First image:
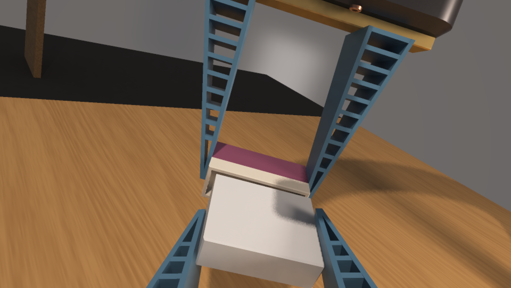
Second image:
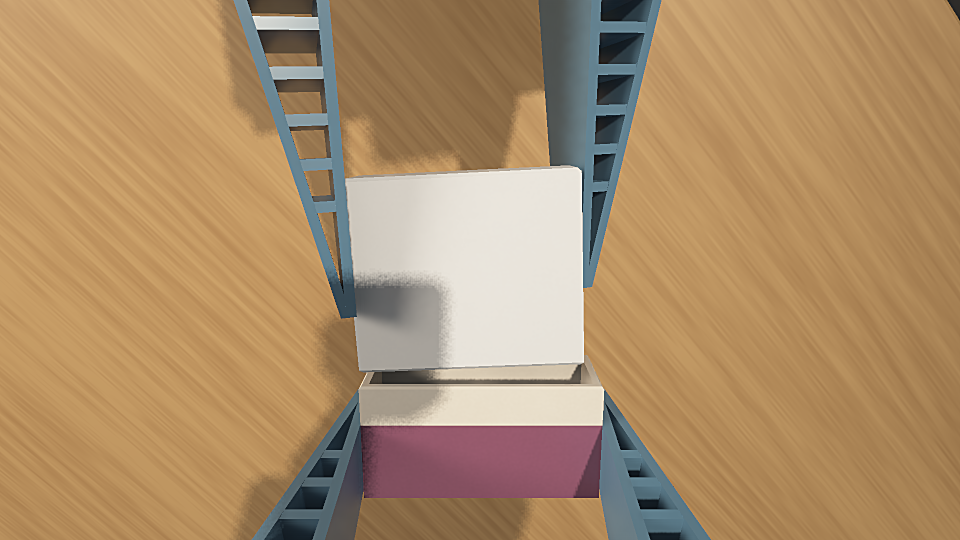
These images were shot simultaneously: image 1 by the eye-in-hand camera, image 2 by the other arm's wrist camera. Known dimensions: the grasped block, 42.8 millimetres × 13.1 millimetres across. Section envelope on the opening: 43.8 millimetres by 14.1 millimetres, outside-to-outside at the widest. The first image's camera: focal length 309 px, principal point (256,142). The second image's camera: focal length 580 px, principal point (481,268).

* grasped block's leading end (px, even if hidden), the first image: (259,196)
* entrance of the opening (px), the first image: (254,195)
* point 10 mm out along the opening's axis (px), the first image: (253,209)
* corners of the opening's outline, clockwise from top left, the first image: (211,170), (305,195), (295,218), (204,194)
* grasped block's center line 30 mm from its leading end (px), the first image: (260,250)
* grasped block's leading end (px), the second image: (472,357)
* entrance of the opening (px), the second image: (481,369)
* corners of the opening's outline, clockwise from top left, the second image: (381,357), (581,357), (593,383), (368,383)
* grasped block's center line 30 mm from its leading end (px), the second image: (464,208)
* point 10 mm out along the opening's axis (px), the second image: (481,323)
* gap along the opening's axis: 4 mm
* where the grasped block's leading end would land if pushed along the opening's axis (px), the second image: (472,374)
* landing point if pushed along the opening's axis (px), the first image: (260,191)
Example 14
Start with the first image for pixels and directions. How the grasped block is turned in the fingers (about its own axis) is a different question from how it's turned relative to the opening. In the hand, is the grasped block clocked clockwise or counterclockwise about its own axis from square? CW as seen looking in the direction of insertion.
clockwise
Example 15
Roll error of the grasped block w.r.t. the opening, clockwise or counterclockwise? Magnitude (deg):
clockwise, 1 degree
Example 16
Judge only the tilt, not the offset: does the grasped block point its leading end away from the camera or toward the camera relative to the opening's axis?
toward
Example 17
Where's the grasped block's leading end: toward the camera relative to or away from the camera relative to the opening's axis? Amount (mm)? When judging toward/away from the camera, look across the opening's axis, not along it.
toward, 2 mm
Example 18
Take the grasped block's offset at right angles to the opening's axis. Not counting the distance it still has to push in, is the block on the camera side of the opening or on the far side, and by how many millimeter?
On the camera side, 2 mm.
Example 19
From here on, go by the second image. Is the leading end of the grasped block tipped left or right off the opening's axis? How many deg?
right, 3 degrees
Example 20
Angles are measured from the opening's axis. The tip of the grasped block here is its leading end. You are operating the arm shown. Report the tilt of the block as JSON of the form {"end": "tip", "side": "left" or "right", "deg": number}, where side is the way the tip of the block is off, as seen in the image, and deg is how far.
{"end": "tip", "side": "right", "deg": 3}
